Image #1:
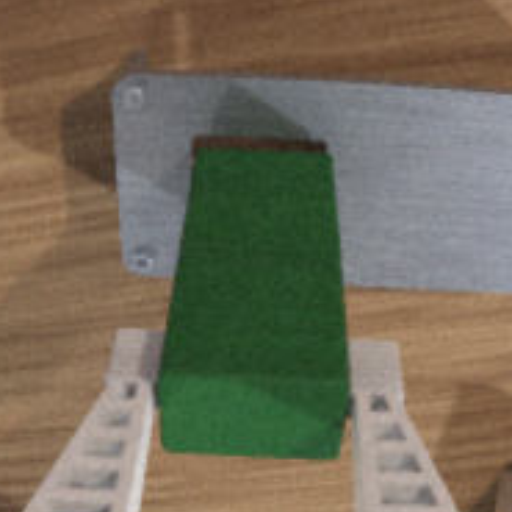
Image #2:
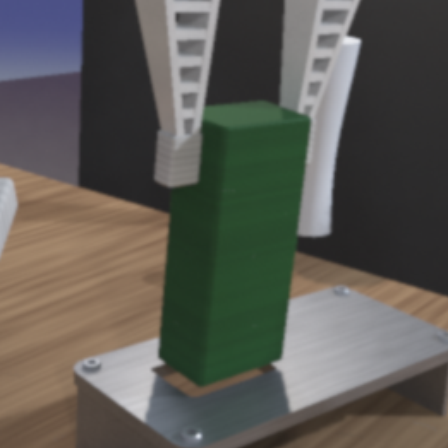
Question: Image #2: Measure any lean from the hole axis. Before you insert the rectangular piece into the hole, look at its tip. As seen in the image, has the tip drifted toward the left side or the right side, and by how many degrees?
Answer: The left side, 2 degrees
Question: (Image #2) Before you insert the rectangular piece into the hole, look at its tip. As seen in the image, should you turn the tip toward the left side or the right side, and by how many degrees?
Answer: The right side, 2 degrees
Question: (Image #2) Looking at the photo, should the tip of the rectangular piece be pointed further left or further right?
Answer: It should be pointed further right.
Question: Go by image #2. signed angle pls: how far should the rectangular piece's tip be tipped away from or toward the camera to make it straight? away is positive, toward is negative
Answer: -2°
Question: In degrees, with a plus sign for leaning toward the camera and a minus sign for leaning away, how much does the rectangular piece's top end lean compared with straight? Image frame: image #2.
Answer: +2°
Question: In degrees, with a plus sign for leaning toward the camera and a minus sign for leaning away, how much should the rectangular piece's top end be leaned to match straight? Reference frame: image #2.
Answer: -2°
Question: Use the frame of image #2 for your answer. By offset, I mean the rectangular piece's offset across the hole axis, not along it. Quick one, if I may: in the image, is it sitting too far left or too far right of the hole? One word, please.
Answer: right
